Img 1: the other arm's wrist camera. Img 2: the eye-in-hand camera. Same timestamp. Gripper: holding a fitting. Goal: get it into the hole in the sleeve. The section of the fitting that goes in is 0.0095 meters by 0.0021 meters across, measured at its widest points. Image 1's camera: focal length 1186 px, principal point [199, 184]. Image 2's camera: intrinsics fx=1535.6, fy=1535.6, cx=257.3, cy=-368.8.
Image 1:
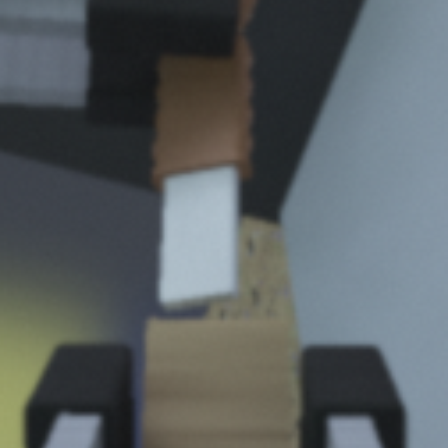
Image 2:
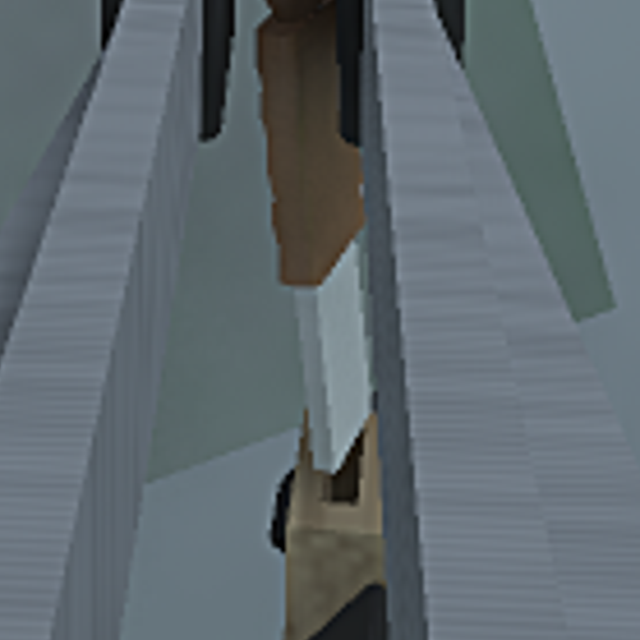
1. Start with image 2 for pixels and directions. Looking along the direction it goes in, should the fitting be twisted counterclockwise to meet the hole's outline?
Yes.
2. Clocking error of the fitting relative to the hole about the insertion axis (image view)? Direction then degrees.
CW 16.9 deg
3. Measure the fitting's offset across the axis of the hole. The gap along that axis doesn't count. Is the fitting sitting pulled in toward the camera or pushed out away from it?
Pulled in toward the camera, 2.4 mm.
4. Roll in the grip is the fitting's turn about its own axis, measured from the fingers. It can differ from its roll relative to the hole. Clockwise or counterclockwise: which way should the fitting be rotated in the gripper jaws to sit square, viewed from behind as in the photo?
Counterclockwise
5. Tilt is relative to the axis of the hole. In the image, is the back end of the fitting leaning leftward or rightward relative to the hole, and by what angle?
Leftward, 5.6°
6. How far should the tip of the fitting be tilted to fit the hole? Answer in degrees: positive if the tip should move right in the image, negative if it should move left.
-5.6°
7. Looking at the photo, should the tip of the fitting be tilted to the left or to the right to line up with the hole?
To the left.
